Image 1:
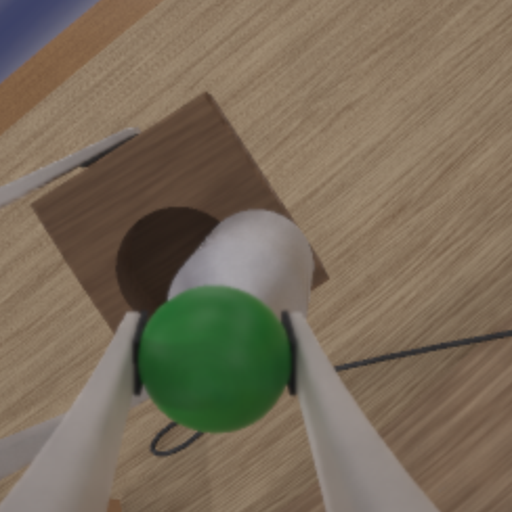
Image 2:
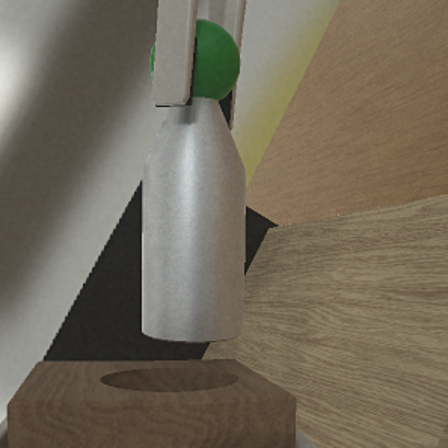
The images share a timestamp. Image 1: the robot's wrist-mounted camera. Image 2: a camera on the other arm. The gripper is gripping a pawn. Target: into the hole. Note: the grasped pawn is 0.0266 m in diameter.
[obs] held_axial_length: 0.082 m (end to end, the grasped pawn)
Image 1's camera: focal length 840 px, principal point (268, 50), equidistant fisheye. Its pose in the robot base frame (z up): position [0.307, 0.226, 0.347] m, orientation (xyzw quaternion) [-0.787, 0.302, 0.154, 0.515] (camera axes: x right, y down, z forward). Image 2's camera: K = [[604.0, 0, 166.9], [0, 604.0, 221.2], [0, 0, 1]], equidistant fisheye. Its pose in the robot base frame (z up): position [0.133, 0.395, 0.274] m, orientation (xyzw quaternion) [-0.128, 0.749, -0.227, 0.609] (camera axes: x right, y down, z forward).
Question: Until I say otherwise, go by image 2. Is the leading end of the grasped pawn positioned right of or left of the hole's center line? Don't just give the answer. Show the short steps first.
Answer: Leading end at (192, 332), hole at (169, 378)
Gap along the axis ≈ 9.0 mm
Pushed straight in, it lands at (192, 366)
Its miss has a component of 23.0 px right
Scale that way ≈ 4.06 px/mm
Offset = 23.0 / 4.06 = 5.7 mm
Answer: Right
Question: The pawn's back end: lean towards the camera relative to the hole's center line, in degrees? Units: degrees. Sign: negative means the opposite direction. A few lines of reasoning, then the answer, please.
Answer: Leading end at (192, 332)
50 mm back along its center line: (194, 139)
If it were straight, that would be at (190, 143)
The difference has a component of 4.4 px closer to the camera
At about 0.82 px/mm, that's 4.4 / 0.82 = 5.4 mm
Its back end leans asin(5.4 / 50) = 6° that way, so its leading end points farther from the camera
Answer: 6
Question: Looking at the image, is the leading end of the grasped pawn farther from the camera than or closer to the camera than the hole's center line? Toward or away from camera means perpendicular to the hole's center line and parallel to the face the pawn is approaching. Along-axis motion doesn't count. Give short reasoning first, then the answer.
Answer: Leading end at (192, 332), hole at (169, 378)
Gap along the axis ≈ 9.0 mm
Pushed straight in, it lands at (192, 366)
Its miss has a component of 12.5 px farther from the camera
Scale that way ≈ 0.65 px/mm
Offset = 12.5 / 0.65 = 19.2 mm
Answer: Farther
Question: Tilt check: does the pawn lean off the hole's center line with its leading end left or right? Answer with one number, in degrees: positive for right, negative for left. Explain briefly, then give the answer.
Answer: Leading end at (192, 332)
50 mm back along its center line: (194, 139)
If it were straight, that would be at (190, 143)
The difference has a component of 3.6 px right
At about 3.81 px/mm, that's 3.6 / 3.81 = 0.9 mm
Its back end leans asin(0.9 / 50) = 1° that way, so its leading end points left
Answer: -1
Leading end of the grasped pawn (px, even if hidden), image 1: (257, 263)
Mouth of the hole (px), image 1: (179, 269)
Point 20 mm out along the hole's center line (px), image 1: (170, 283)
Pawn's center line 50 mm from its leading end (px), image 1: (231, 323)
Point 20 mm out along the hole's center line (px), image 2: (168, 292)
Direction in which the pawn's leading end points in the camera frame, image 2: [-0.01, 1.00, 0.02]
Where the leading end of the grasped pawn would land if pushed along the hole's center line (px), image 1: (257, 258)
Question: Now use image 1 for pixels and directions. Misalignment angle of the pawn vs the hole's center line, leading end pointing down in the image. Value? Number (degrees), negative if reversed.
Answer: -4
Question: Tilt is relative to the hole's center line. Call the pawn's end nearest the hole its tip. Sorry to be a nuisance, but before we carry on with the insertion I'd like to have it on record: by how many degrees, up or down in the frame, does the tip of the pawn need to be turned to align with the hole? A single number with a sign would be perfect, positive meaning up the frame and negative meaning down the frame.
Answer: -4°
